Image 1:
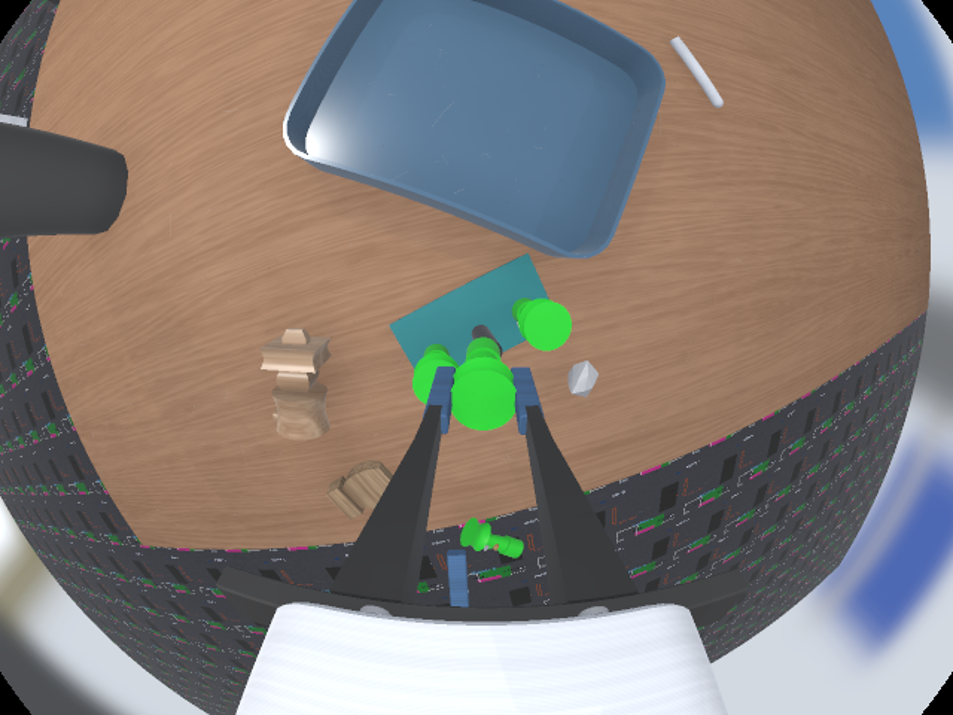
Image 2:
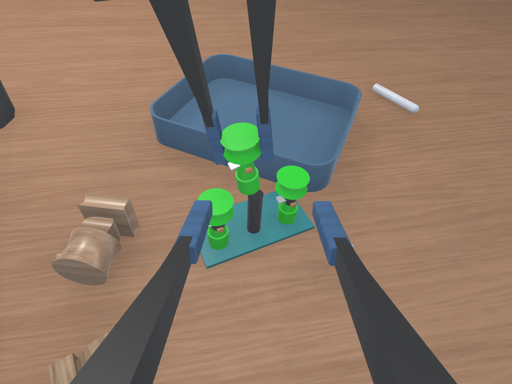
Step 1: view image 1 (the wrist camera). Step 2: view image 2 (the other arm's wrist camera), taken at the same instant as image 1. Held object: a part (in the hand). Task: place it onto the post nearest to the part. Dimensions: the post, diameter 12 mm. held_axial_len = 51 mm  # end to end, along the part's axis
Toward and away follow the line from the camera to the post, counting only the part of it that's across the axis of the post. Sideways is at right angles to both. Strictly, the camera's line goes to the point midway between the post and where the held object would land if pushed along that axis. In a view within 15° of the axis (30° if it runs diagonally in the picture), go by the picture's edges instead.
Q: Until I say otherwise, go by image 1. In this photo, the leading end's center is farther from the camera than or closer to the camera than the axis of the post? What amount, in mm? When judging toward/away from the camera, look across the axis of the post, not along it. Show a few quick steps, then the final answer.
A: Image 1: leading end at (483, 353), post at (491, 352)
Image 2: leading end at (249, 186), post at (255, 192)
Let g be the gap along the axis, d the offset away from image 1's camera, and s the offset to the right in image 1
s ≈ -4.0 mm
In image 1 it looks -2.1 mm out along the axis: 0.32 g + 0.95 d + 0.03 s = -2.1
In image 2 it looks 4.4 mm out along the axis: 0.68 g - 0.65 d + 0.35 s = 4.4
Solving: g = 4.9 mm, d = -3.7 mm
So: closer, 3.7 mm
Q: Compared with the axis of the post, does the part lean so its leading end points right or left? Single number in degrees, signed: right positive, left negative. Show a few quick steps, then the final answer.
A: Leading end at (483, 353)
50 mm back along its center line: (483, 400)
If it were straight, that would be at (501, 389)
The difference has a component of 20.9 px left
At about 2.66 px/mm, that's 20.9 / 2.66 = 7.9 mm
Its rear end leans asin(7.9 / 50) = 9° that way, so its leading end points right
So: 9
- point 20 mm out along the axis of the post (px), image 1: (498, 364)
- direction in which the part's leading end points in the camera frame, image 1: [0.02, -0.37, 0.93]
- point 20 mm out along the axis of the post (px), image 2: (256, 173)
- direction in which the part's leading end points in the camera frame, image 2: [0.10, 0.61, 0.78]
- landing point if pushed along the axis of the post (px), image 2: (248, 190)
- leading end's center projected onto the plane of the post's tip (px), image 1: (481, 350)
